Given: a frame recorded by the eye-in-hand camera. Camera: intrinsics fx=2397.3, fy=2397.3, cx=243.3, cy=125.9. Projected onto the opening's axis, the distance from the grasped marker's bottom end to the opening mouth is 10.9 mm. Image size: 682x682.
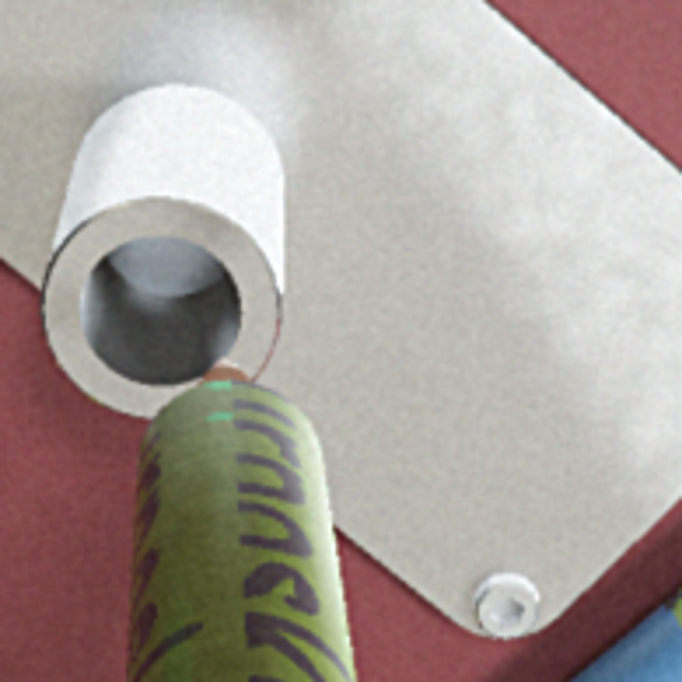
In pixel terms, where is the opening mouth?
(160,311)
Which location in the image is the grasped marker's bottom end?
(224,366)
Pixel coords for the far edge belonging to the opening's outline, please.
(153,386)
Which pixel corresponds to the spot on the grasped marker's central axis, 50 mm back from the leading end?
(237,631)
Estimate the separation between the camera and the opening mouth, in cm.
21.0 cm
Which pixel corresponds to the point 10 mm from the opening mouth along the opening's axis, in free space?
(154,357)
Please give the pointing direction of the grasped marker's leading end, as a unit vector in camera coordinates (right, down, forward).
[-0.02, -0.24, 0.97]
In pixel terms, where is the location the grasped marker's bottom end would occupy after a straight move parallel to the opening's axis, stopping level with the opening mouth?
(227,316)
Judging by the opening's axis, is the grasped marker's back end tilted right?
yes
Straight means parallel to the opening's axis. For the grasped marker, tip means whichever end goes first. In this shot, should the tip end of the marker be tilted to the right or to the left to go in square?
It should be tilted to the right.
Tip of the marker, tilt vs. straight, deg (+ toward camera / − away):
-4°
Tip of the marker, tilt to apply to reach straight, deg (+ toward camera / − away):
4°
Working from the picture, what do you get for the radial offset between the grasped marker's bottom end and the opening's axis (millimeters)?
6 mm
